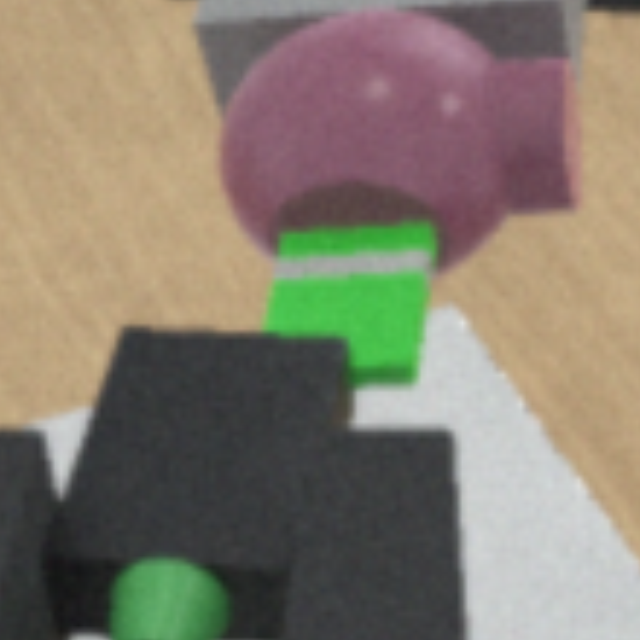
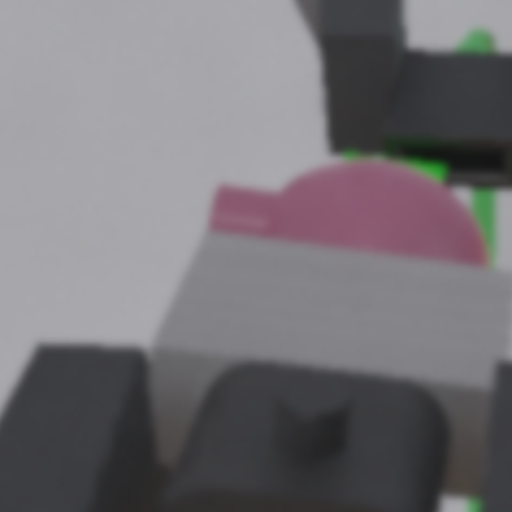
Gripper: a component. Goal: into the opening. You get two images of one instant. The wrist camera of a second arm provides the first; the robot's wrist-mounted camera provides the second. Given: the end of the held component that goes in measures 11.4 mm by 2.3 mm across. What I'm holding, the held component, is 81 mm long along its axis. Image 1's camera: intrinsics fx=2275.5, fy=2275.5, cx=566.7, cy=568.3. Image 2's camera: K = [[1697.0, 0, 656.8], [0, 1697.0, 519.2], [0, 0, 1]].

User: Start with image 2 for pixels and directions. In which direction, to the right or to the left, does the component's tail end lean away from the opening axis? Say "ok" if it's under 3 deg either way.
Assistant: ok
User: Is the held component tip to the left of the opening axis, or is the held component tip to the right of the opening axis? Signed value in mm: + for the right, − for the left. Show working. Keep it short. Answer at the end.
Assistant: Tip at [394, 169], opening at [453, 163]
Gap along the axis ≈ 0.3 mm
Pushed straight in, it lands at [395, 167]
Its miss has a component of 55.5 px to the left
Scale that way ≈ 8.78 px/mm
Offset = 55.5 / 8.78 = 6.3 mm
=> -6.3
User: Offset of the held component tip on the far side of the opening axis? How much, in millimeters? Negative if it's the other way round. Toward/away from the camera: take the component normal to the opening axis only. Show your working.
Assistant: Image 2: tip at [394, 169], opening at [453, 163]
Image 1: tip at [336, 378], opening at [240, 367]
Let g be the gap along the axis, d the offset away from image 2's camera, and s the offset to the right in image 2
s ≈ -6.3 mm
In image 2 it looks 2.1 mm out along the axis: 0.46 g + 0.89 d + 0.03 s = 2.1
In image 1 it looks 1.2 mm out along the axis: 0.64 g - 0.65 d - 0.4 s = 1.2
Solving: g = 0.4 mm, d = 2.4 mm
=> 2.4
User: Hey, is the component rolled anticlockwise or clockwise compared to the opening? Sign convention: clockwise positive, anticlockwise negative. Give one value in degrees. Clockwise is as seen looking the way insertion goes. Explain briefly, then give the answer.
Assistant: Across its tip, its midline runs from [347, 162] to [441, 175]
Matched to the opening, that would run from [347, 167] to [441, 170]
So it's rolled about 7° clockwise
=> 7
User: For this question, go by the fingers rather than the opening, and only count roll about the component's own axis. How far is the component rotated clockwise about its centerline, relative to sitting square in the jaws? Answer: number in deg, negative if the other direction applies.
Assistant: 7
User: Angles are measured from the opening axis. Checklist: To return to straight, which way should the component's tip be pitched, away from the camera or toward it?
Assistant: The tip should be pitched 6° toward the camera.
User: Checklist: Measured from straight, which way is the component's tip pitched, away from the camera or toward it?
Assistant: The tip is pitched 6° away from the camera.
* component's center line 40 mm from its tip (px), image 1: [392, 40]
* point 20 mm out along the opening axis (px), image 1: [286, 206]
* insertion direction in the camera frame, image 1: [-0.07, 0.68, -0.73]
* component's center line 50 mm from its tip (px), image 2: [341, 371]
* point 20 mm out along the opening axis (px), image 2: [436, 248]
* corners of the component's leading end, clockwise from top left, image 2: [348, 153], [442, 166], [440, 184], [347, 171]
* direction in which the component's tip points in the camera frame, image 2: [-0.03, -0.54, 0.84]
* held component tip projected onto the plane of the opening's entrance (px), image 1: [335, 381]
